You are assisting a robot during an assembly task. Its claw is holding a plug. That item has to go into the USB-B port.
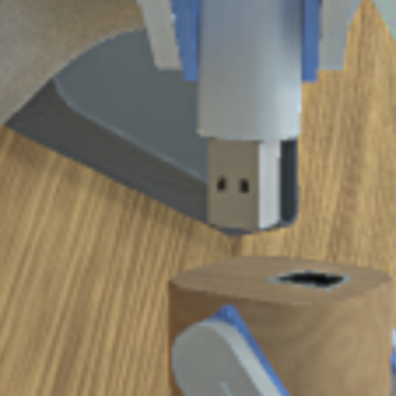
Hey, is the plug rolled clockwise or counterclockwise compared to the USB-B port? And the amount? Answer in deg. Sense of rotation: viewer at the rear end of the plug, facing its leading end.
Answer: Hard to tell from this view: probably between 7° clockwise and 21° counterclockwise. A closer look or another angle would help.
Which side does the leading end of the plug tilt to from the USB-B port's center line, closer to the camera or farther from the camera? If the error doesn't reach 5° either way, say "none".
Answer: none
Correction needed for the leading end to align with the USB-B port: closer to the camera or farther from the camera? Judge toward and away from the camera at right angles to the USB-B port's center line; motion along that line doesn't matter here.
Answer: farther
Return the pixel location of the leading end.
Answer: [247, 223]
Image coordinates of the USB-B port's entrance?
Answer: [312, 279]
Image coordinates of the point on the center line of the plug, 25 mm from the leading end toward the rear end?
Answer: [250, 39]
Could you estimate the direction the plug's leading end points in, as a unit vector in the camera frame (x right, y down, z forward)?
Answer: [-0.02, 0.98, 0.21]
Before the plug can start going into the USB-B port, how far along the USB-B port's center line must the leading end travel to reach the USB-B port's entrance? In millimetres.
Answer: 9.6 mm
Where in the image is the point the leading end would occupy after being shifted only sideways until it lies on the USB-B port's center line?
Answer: [314, 214]
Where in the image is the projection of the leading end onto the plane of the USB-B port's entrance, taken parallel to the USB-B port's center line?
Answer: [246, 292]
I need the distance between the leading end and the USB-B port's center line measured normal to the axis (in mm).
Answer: 12.9 mm
